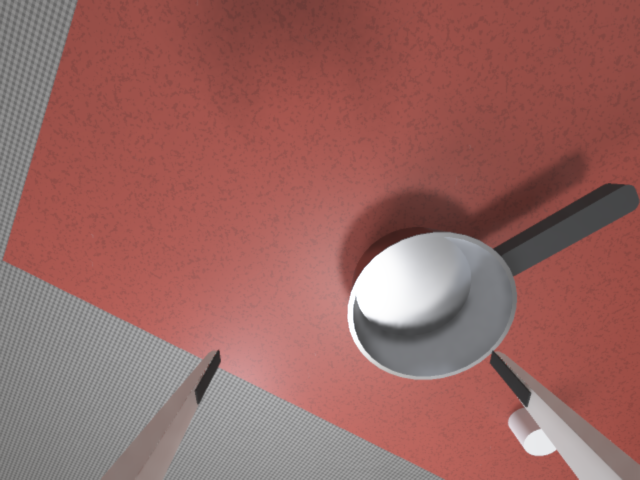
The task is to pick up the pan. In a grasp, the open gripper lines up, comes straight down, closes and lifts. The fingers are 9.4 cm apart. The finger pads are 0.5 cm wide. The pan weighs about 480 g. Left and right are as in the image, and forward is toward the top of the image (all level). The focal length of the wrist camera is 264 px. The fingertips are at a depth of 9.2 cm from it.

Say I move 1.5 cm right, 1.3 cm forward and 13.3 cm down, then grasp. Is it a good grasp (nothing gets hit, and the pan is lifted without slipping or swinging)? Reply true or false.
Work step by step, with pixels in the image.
Open fingertips: (298, 228) and (413, 227)
Their height above the table: 3.2 cm
Way in: a finger hits the pan at (421, 235).
Answer: false

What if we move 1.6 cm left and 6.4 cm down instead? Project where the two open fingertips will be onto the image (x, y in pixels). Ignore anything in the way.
(235, 278) and (396, 278)

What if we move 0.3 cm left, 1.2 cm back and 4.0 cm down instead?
(246, 320) and (431, 320)

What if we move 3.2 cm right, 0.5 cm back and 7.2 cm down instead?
(317, 280) and (471, 280)

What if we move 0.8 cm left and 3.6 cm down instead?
(231, 302) and (426, 302)

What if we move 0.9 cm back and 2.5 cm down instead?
(243, 332) and (452, 332)

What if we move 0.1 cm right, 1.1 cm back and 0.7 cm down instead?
(234, 366) and (477, 368)

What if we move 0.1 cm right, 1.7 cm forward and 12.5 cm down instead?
(279, 226) and (398, 225)

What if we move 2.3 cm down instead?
(240, 318) and (458, 319)
